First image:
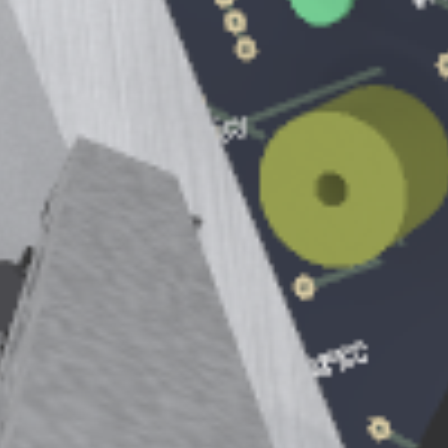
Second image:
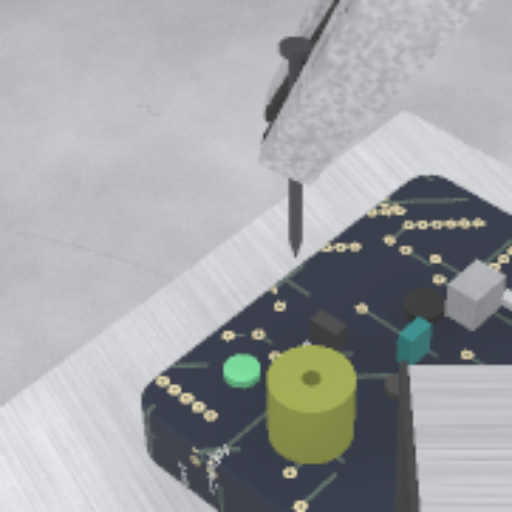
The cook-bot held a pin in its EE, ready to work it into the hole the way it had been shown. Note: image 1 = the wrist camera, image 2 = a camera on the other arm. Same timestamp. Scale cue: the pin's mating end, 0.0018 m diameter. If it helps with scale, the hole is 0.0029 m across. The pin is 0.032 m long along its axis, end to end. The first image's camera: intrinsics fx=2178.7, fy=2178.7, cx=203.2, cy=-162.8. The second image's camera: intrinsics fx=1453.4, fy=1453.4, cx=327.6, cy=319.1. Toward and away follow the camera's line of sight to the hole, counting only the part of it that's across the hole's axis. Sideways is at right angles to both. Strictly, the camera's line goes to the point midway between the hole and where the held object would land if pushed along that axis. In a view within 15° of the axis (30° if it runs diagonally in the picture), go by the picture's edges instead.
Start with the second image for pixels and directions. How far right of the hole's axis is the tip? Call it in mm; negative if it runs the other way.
-2.3

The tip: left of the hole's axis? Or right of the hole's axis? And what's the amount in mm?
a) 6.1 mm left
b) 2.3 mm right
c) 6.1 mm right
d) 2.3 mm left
d

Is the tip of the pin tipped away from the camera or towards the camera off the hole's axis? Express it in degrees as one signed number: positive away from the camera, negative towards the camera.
-6.1

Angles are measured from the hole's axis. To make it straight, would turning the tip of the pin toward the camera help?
No

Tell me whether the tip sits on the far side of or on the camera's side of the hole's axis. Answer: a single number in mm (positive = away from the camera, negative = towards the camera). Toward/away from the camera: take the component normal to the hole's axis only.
+1.8
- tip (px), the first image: [201, 220]
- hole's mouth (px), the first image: [331, 189]
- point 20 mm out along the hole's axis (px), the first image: [233, 249]
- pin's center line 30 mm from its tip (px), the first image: [14, 290]
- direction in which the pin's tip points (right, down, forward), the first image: [0.37, 0.02, 0.93]
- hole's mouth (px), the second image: [311, 378]
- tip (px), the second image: [295, 256]
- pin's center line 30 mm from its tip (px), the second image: [295, 61]
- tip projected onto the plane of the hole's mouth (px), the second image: [295, 368]
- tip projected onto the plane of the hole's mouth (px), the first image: [316, 156]
